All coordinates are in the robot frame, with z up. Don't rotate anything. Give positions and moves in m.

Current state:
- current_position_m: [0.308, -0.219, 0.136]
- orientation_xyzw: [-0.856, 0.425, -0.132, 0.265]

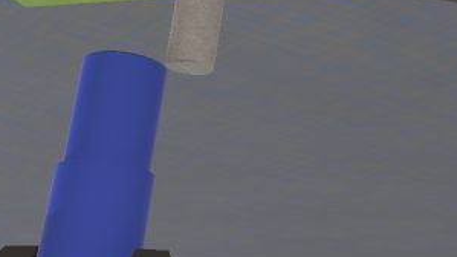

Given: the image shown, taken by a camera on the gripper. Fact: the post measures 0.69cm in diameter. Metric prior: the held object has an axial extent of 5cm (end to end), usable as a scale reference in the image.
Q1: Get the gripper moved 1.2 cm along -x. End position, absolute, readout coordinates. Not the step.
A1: [0.296, -0.219, 0.136]
